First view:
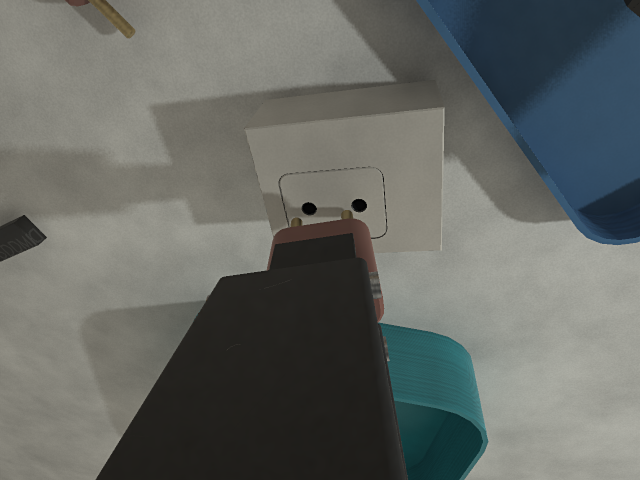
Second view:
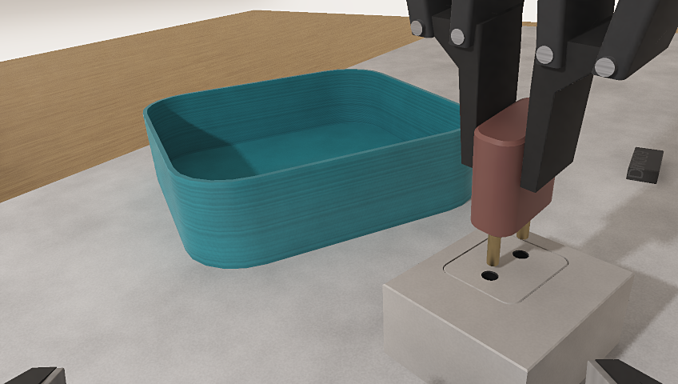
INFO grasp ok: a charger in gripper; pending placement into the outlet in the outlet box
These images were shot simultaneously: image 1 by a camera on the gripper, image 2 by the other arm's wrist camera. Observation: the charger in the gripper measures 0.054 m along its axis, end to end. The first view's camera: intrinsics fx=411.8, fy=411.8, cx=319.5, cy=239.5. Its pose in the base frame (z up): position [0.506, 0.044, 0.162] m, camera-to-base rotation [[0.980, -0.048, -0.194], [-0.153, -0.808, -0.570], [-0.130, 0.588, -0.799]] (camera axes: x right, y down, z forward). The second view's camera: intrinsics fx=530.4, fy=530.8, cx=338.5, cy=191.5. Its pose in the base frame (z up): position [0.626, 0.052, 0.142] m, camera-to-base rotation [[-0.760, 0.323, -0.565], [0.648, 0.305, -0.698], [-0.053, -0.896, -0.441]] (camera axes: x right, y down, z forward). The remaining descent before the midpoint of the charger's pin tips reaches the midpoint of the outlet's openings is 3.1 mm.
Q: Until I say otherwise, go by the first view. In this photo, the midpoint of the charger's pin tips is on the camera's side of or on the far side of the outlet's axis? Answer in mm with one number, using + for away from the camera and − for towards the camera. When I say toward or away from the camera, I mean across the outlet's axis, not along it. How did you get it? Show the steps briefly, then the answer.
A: The first view: leading end at [321, 218], outlet at [333, 207]
The second view: leading end at [507, 249], outlet at [505, 264]
Let g be the gap along the axis, d the offset away from the first view's camera, and s the offset to the right in the first view
s ≈ -3.6 mm
In the first view it looks 4.9 mm out along the axis: 0.53 g + 0.85 d + 0.02 s = 4.9
In the second view it looks 5.5 mm out along the axis: 0.84 g + 0.42 d - 0.36 s = 5.5
Solving: g = 3.0 mm, d = 4.0 mm
So: 4.0
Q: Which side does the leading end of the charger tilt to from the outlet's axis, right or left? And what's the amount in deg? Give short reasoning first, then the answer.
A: Leading end at [321, 218]
10 mm back along its center line: [321, 231]
If it were straight, that would be at [318, 233]
The difference has a component of 3.0 px right
At about 2.82 px/mm, that's 3.0 / 2.82 = 1.1 mm
Its back end leans asin(1.1 / 10) = 6° that way, so its leading end points left
So: 6 deg left
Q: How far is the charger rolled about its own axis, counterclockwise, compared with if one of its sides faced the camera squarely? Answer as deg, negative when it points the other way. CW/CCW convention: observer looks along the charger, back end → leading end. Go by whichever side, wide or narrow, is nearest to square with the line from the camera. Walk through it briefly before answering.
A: Across its leading end, its midline runs from [291, 222] to [352, 213]
Square to the camera, that would run from [290, 218] to [352, 218]
So it's rolled about 10° counterclockwise
So: 10
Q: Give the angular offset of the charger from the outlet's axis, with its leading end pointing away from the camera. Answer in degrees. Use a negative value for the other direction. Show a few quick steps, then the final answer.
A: If it were straight, the charger would be seen about 34° from end-on
It's seen about 28° from end-on
Its back end leans 34 - 28 = 6° towards the camera, so its leading end points away from the camera
So: 6
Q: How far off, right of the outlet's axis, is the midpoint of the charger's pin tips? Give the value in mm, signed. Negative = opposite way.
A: -3.6
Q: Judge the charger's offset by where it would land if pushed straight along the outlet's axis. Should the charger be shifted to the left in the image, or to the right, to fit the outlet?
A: It should be shifted to the right.
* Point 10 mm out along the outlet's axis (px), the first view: [330, 222]
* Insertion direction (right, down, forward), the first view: [0.13, -0.59, 0.80]
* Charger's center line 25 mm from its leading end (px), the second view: [513, 193]
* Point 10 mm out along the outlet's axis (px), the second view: [508, 240]
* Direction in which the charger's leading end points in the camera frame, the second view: [0.11, 0.82, 0.57]
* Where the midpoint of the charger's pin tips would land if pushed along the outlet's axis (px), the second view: [507, 257]
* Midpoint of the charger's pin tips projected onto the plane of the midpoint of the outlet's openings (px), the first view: [322, 213]
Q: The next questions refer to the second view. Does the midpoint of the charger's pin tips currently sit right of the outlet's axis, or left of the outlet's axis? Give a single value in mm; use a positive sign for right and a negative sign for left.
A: 0.2
